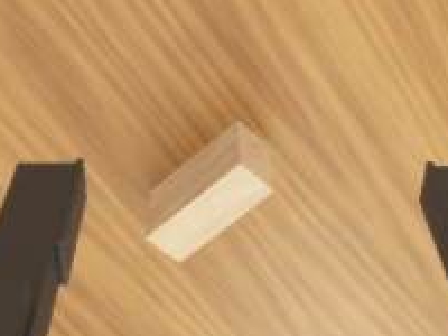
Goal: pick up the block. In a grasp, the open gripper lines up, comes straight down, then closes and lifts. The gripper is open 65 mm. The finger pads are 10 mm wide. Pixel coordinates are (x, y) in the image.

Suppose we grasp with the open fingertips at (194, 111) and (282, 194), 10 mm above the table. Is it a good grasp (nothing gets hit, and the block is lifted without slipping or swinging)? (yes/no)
yes
